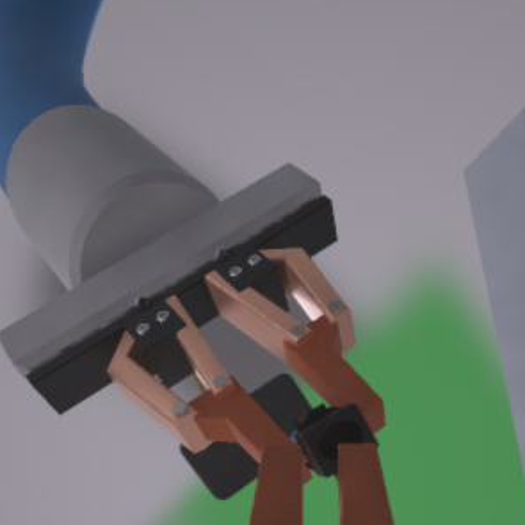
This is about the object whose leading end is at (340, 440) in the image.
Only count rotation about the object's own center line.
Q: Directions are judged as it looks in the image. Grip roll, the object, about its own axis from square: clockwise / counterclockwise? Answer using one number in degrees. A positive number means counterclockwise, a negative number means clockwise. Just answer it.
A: -4
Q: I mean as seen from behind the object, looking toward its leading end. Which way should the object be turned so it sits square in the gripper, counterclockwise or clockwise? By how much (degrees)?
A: 4° clockwise
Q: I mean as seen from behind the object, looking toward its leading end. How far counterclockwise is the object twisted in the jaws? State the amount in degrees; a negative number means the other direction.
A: +4
